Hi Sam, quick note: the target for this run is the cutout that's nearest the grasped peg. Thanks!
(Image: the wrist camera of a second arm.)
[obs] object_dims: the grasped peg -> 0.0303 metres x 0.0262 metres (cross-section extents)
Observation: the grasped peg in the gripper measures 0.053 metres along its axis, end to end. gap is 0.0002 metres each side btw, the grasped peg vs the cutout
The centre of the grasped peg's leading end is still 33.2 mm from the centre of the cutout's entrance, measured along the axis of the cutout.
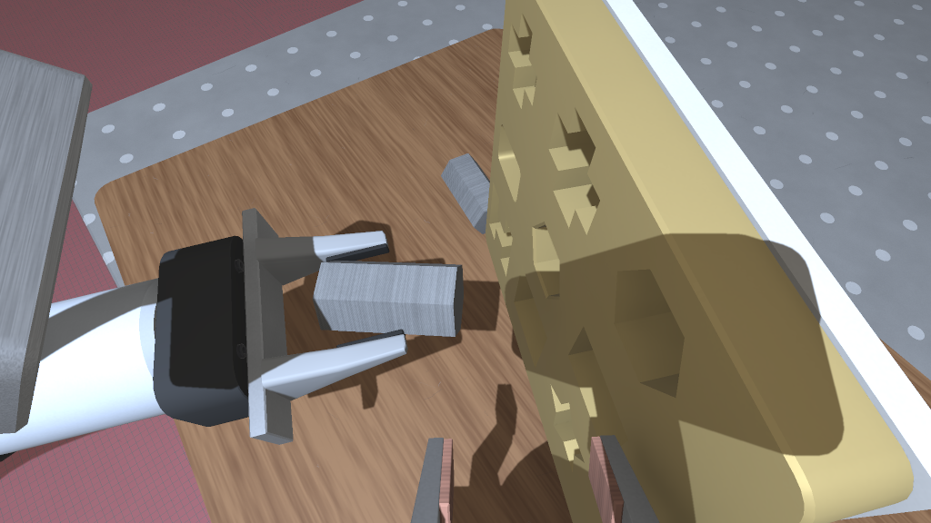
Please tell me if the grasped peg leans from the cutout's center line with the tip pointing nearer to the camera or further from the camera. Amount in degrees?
Nearer, 14°

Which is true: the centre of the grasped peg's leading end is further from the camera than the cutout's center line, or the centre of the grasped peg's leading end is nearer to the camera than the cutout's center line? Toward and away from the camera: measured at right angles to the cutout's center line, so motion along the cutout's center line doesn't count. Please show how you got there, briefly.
Tip at [458, 299], cutout at [545, 261]
Gap along the axis ≈ 33.2 mm
Pushed straight in, it lands at [540, 283]
Its miss has a component of 9.0 px further from the camera
Scale that way ≈ 0.73 px/mm
Offset = 9.0 / 0.73 = 12.3 mm
Final answer: Further

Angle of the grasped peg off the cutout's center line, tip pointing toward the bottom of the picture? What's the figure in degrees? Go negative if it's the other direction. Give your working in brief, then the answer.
Tip at [458, 299]
50 mm back along its center line: [335, 294]
If it were straight, that would be at [328, 325]
The difference has a component of 29.6 px toward the top of the picture
At about 2.58 px/mm, that's 29.6 / 2.58 = 11.5 mm
Its tail end leans asin(11.5 / 50) = 13° that way, so its tip points toward the bottom of the picture
Final answer: 13

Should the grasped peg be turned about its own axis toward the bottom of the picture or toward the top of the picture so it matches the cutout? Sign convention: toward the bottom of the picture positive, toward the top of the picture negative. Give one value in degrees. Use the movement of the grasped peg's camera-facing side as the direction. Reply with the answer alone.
-5

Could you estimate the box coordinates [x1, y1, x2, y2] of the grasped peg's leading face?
[453, 264, 463, 335]

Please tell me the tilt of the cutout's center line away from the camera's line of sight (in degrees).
73°
